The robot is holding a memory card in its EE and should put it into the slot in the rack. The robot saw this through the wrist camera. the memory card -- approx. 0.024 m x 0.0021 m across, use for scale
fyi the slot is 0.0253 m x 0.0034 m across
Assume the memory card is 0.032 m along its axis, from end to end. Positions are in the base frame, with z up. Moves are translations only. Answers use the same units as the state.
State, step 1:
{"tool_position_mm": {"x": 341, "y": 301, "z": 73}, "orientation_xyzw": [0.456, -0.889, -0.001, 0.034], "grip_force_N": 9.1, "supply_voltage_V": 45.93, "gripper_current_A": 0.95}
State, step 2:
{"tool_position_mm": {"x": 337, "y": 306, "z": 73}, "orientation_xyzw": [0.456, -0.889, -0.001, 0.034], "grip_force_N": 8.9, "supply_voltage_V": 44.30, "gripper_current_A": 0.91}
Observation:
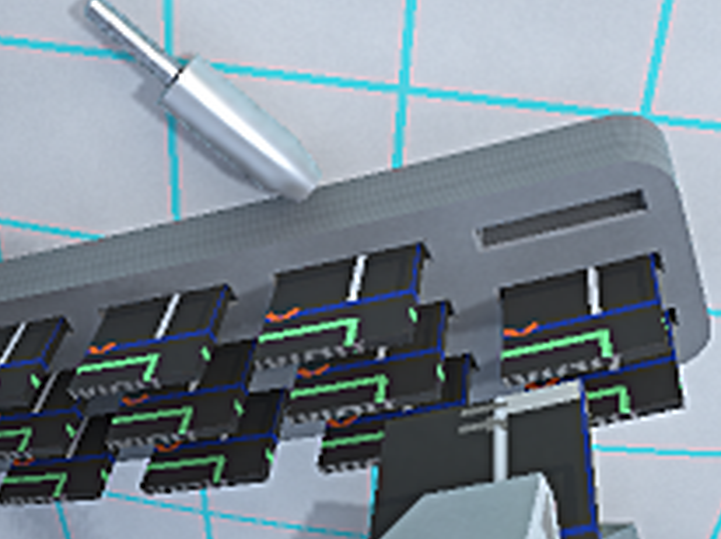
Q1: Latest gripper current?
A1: 0.91 A
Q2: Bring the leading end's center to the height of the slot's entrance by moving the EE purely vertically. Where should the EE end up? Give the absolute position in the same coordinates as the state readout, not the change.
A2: {"x": 337, "y": 306, "z": 34}
